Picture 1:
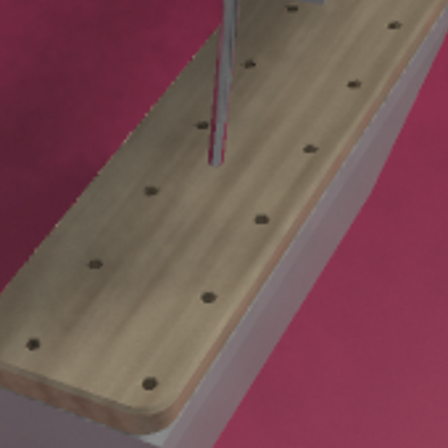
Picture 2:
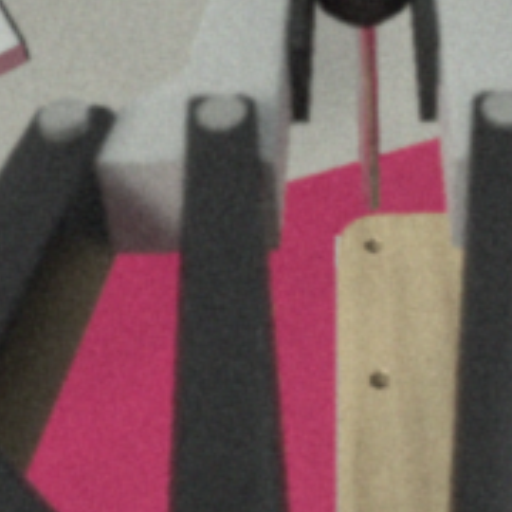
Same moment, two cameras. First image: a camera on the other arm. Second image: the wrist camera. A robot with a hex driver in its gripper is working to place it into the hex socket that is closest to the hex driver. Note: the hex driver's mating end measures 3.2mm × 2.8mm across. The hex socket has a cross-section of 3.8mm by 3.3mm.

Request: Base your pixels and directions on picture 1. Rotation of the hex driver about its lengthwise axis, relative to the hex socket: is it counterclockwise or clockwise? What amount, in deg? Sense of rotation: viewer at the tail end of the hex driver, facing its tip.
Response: Can't tell exactly from this view: probably between 33° clockwise and 8° counterclockwise. A closer look or another angle would help.

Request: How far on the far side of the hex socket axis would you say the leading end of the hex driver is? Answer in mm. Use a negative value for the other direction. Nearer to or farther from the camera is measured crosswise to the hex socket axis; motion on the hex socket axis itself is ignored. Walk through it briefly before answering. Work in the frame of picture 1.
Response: Picture 1: tip at [215, 163], hex socket at [208, 296]
Picture 2: tip at [371, 204], hex socket at [379, 378]
Let g be the gap along the axis, d the offset away from picture 1's camera, and s the offset to the right in picture 1
s ≈ -0.2 mm
In picture 1 it looks 26.5 mm out along the axis: 0.74 g + 0.68 d = 26.5
In picture 2 it looks 25.0 mm out along the axis: 0.58 g - 0.74 d - 0.34 s = 25.0
Solving: g = 38.8 mm, d = -3.3 mm
=> -3.3
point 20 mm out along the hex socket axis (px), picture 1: [212, 227]
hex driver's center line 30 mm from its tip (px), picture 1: [229, 20]
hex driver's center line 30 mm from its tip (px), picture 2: [365, 54]
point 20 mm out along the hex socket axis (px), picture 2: [379, 301]
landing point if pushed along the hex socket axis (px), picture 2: [372, 363]
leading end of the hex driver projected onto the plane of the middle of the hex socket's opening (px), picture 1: [206, 306]

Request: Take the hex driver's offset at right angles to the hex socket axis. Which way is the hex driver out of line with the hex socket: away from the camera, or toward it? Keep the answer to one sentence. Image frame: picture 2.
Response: It is out of line away from the camera.

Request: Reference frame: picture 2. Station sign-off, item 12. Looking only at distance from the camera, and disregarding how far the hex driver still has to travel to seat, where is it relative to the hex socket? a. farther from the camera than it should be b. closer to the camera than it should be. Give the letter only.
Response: a
